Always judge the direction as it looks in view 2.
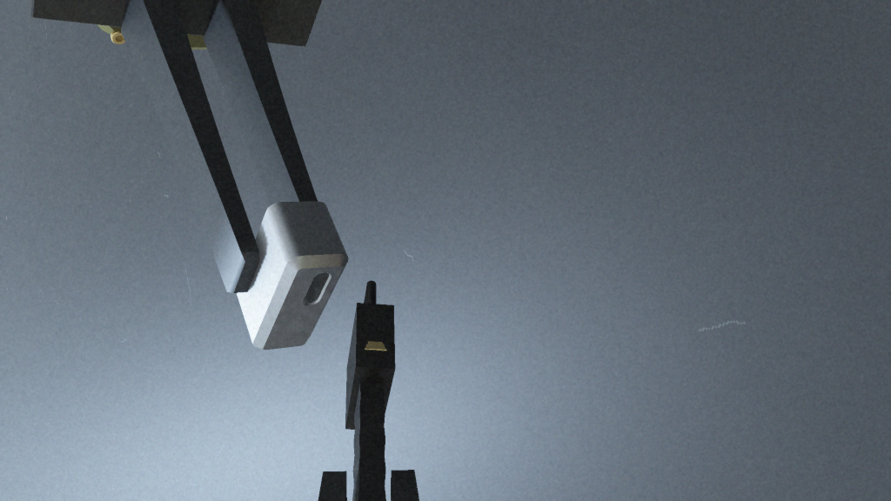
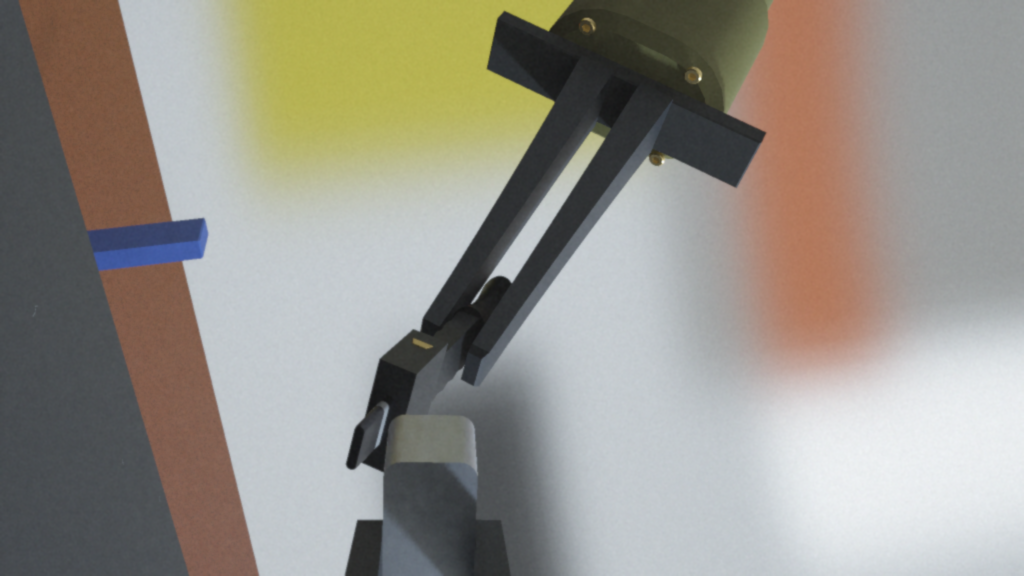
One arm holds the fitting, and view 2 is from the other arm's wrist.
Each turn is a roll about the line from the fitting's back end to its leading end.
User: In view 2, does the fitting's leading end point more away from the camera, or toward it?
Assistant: Toward

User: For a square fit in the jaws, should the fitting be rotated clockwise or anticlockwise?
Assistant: Clockwise
